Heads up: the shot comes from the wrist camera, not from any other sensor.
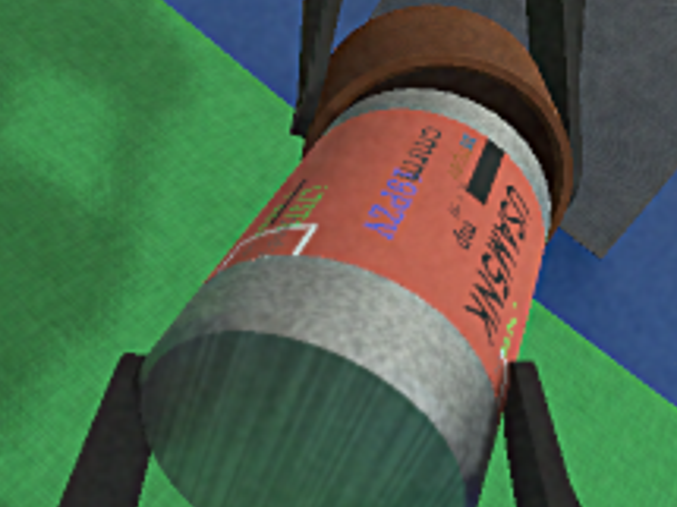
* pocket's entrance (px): [437, 184]
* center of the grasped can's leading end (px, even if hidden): [428, 200]
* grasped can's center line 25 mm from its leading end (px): [403, 250]
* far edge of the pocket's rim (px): [448, 282]
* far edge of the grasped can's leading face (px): [439, 294]
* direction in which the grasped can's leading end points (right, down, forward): [0.22, -0.37, 0.90]
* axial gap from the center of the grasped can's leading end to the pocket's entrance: 10.5 mm
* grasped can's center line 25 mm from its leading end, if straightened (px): [434, 252]
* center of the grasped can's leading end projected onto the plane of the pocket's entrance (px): [426, 180]
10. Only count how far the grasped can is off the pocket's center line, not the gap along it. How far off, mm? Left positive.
2.7 mm
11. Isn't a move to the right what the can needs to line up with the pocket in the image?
Yes
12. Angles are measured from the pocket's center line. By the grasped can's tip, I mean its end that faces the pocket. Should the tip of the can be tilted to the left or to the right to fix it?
The tip should be tilted to the left.
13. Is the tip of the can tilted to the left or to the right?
The tip is tilted to the right.
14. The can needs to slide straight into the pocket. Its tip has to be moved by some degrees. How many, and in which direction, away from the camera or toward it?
2 degrees, toward the camera.
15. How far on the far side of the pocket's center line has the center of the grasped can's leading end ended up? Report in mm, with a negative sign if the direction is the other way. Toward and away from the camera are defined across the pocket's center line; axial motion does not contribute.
-1.5
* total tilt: 17°
